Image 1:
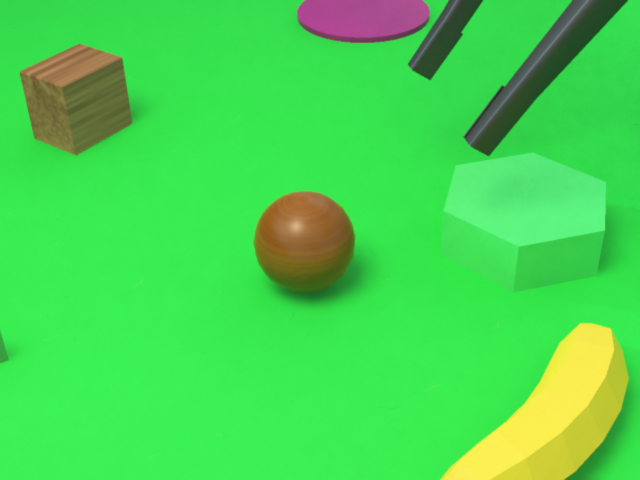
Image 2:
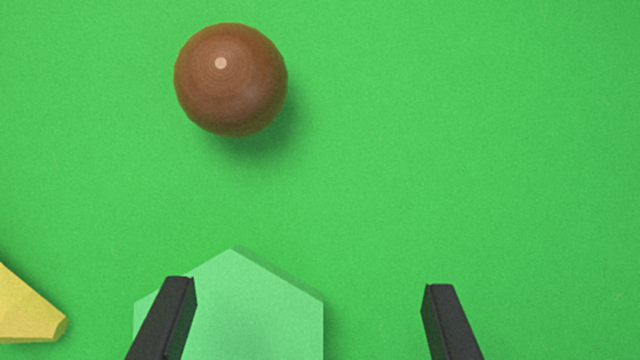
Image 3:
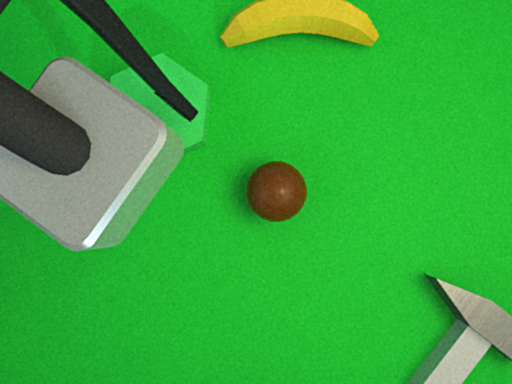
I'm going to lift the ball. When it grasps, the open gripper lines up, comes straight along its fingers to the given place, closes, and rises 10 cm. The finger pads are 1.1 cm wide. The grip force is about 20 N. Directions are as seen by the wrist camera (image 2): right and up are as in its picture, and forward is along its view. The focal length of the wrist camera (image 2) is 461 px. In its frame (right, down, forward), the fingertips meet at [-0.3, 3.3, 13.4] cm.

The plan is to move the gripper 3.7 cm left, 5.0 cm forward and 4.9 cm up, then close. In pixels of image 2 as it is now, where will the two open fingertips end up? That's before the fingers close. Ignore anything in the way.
[136, 138] and [301, 143]

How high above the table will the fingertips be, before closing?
1.2 cm

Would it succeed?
No
